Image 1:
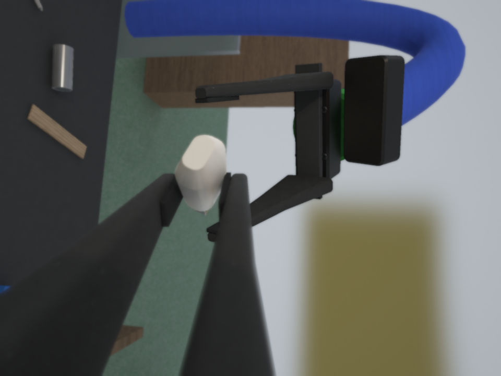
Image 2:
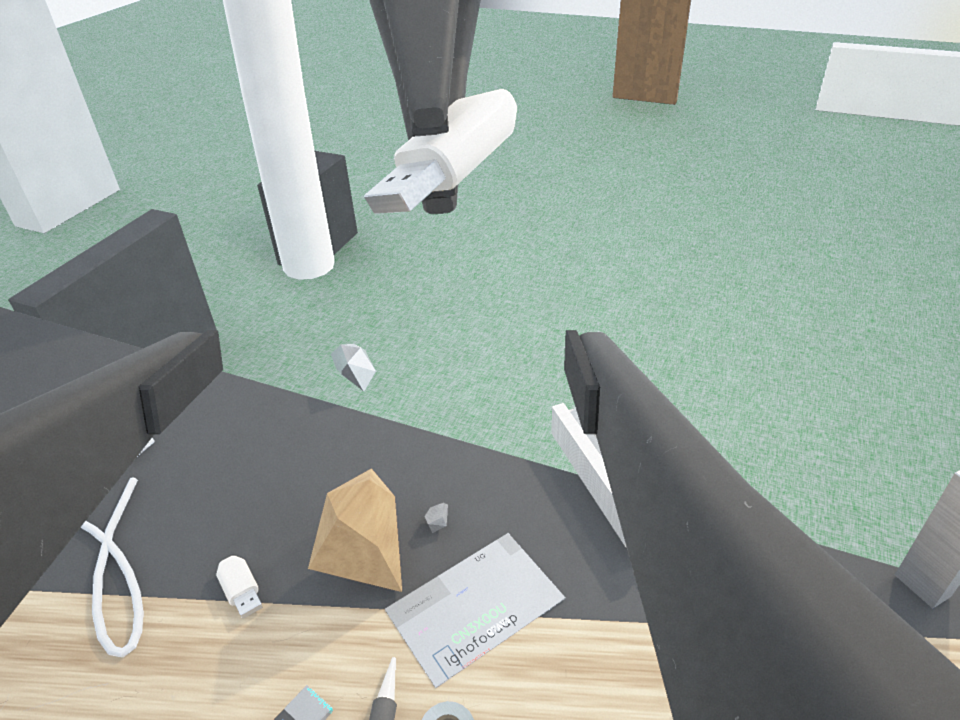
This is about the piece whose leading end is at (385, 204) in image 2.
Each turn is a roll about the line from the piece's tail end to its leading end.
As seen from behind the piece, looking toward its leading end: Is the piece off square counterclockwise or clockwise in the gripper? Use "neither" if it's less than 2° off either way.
Clockwise
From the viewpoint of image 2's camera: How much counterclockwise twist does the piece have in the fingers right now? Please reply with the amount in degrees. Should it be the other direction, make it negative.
26
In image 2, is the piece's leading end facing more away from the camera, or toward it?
Toward
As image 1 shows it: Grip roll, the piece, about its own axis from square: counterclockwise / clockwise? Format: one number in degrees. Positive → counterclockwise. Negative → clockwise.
-26
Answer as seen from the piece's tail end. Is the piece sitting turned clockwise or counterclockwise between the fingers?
Clockwise
